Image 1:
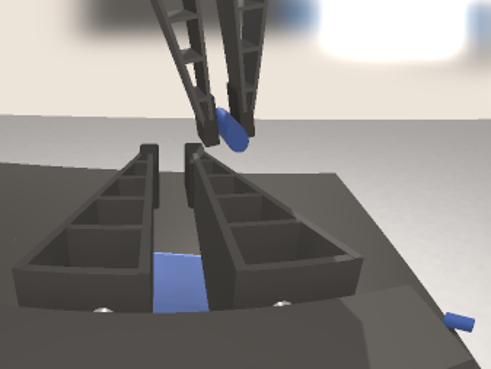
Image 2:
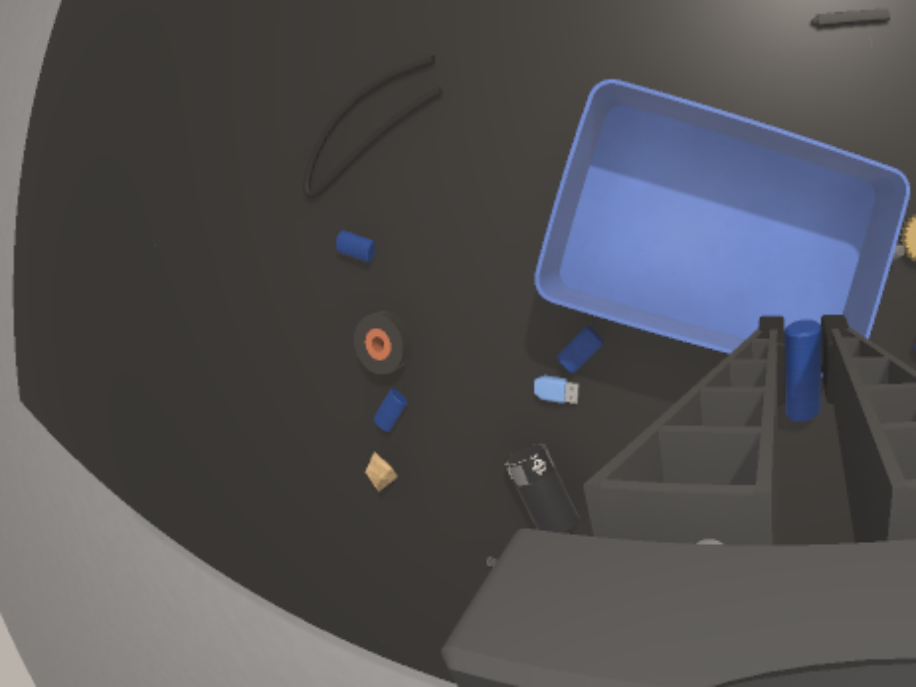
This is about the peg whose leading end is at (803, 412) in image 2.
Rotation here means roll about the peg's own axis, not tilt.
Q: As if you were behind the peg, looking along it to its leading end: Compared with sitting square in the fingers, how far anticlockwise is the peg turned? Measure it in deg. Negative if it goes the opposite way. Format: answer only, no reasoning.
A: -19
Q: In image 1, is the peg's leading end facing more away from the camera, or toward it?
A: toward
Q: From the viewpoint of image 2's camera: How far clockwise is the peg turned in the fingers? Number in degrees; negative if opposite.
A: 19
